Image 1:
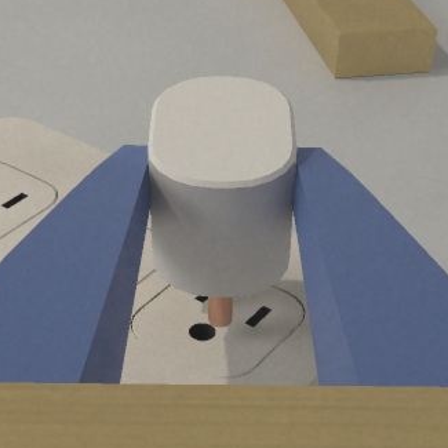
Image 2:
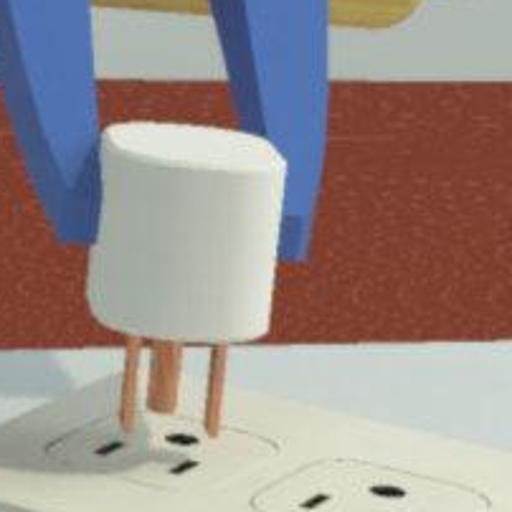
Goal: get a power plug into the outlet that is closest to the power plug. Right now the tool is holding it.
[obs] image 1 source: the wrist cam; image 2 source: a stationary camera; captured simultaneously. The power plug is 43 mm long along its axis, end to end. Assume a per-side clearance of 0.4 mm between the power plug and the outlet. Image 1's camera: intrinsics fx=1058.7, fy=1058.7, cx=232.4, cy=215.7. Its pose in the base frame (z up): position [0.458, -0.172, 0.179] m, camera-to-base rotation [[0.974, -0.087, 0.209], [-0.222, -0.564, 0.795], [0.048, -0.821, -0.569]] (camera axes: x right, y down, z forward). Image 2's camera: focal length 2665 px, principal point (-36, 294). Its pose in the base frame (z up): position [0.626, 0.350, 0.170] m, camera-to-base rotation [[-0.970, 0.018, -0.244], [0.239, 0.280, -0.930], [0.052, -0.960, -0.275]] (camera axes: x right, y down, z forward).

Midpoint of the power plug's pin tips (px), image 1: (220, 300)
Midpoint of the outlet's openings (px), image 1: (219, 316)
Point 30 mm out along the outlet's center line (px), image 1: (225, 195)
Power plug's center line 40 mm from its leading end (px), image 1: (222, 136)
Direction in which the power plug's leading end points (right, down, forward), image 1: [-0.02, 0.79, 0.62]
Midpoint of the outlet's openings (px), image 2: (163, 449)
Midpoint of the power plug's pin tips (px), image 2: (164, 421)
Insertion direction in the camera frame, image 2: [-0.05, 0.96, 0.28]
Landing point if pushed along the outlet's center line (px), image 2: (162, 448)
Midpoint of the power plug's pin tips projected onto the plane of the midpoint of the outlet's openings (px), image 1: (219, 317)
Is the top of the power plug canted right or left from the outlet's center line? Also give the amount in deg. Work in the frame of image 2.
Right, 1°
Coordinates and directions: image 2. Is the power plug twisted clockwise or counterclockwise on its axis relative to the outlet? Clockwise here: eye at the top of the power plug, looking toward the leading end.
Counterclockwise
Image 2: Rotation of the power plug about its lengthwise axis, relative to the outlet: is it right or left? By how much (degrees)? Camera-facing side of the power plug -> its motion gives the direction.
Right, 35°
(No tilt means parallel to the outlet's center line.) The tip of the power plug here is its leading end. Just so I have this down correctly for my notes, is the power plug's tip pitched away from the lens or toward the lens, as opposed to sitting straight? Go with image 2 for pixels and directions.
Toward
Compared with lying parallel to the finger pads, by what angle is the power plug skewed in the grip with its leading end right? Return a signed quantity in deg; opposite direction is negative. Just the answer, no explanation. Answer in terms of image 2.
0
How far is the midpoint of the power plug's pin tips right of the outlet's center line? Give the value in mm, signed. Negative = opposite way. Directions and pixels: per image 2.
-0.2
